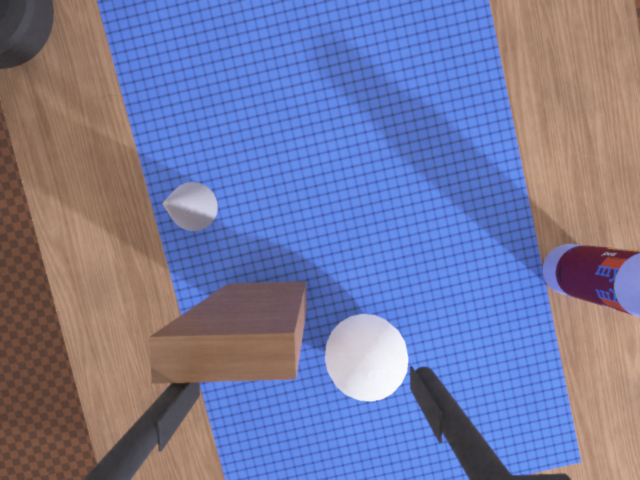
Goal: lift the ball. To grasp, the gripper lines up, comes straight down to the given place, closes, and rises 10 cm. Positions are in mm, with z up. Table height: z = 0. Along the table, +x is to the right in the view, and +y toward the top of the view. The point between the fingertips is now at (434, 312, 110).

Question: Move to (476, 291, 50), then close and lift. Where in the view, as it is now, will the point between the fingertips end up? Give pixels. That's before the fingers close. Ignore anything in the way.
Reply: (369, 368)

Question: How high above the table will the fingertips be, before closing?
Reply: 50 mm

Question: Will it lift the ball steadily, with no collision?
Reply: No

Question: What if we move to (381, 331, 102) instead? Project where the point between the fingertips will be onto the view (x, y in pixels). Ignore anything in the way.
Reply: (205, 339)

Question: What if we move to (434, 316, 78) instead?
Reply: (307, 348)
